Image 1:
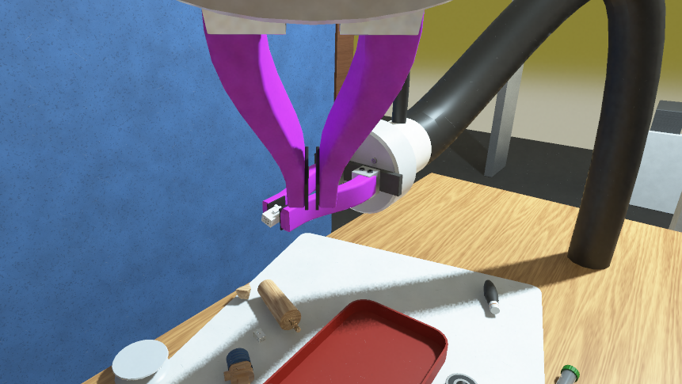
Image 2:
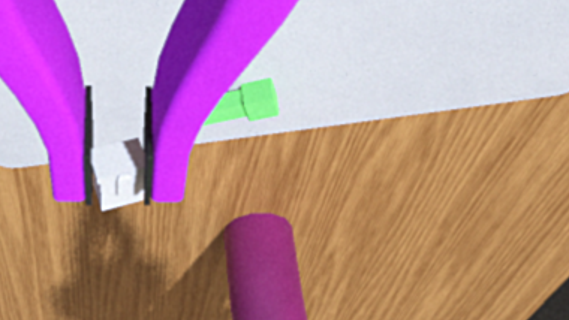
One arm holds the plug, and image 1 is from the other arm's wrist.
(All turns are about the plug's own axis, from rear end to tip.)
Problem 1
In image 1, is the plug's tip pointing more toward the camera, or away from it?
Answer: toward
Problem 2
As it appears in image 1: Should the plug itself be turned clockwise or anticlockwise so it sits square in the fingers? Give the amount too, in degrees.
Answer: 17° anticlockwise
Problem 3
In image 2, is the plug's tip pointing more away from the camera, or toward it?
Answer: away
